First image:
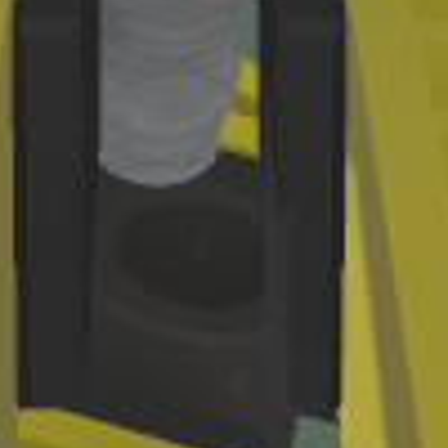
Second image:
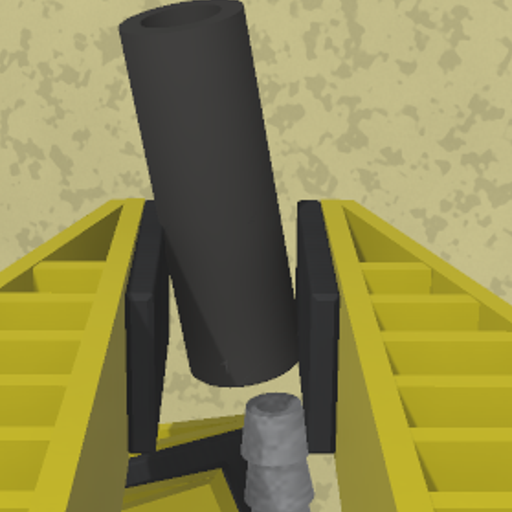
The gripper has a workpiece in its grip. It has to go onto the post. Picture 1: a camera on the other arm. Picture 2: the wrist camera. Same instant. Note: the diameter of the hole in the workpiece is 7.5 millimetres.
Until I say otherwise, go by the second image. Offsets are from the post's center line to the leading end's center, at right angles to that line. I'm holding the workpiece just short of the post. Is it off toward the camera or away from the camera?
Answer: It's off away from the camera.

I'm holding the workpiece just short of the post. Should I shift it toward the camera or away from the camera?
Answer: I should shift it toward the camera.

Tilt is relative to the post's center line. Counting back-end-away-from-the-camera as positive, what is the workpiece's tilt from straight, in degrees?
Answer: -3 degrees

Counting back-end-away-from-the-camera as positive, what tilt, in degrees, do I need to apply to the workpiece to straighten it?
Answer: 3 degrees

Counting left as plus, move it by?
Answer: -2 mm

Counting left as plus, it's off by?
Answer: 2 mm

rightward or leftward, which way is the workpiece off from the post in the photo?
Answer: leftward

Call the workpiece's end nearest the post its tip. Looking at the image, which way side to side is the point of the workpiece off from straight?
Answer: Right

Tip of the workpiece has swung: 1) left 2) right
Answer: 2
